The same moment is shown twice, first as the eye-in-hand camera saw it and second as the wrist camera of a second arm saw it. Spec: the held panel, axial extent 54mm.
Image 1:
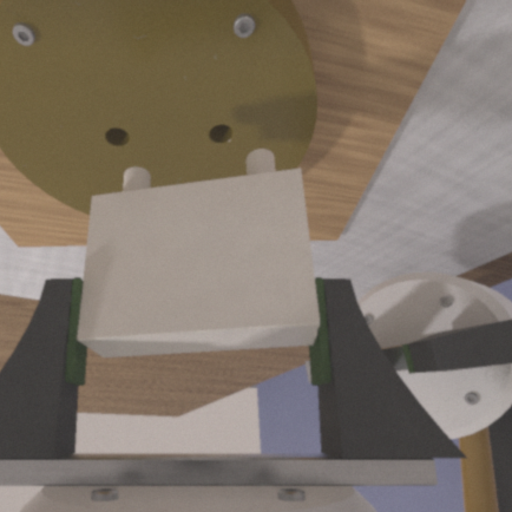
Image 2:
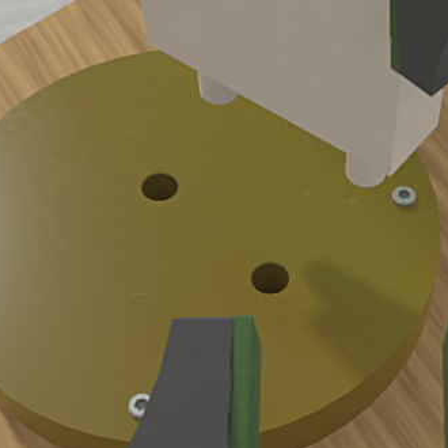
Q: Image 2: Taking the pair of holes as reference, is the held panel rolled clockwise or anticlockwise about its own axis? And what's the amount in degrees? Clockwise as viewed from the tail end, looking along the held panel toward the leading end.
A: anticlockwise, 9 deg
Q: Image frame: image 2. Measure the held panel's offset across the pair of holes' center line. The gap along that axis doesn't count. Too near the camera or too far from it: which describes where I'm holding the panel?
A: Too far from it.
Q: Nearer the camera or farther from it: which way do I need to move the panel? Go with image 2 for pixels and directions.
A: Nearer the camera.
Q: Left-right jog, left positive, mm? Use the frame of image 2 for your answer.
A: 18 mm
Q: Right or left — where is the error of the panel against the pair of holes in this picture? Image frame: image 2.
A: Right
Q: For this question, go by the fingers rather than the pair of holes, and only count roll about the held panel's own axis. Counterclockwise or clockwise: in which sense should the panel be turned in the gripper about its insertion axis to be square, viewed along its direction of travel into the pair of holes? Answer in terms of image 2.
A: Clockwise
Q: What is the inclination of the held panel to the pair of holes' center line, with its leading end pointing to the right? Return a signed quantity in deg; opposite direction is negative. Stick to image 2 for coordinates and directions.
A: 0
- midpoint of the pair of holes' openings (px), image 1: (169, 136)
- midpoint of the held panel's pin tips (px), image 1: (197, 166)
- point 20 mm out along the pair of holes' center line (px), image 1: (168, 182)
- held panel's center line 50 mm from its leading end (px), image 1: (198, 326)
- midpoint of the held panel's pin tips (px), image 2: (290, 132)
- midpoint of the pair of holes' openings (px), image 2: (213, 230)
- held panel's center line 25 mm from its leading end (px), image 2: (288, 27)
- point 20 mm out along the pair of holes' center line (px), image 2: (204, 167)
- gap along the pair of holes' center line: 27 mm
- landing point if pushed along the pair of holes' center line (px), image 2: (293, 220)
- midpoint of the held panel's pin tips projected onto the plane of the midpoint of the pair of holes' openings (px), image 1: (196, 98)
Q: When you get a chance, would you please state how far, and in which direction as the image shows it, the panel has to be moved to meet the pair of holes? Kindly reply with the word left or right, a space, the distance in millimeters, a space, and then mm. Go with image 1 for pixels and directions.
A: left 9 mm
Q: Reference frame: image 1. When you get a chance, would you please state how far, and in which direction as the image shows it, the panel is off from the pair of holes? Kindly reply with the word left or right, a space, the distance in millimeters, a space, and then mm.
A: right 9 mm
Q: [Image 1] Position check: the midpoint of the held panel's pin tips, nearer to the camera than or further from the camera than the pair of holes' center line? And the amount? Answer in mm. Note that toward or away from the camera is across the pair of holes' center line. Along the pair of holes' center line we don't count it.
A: nearer, 16 mm
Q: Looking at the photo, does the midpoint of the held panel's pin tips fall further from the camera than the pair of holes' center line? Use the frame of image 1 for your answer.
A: no
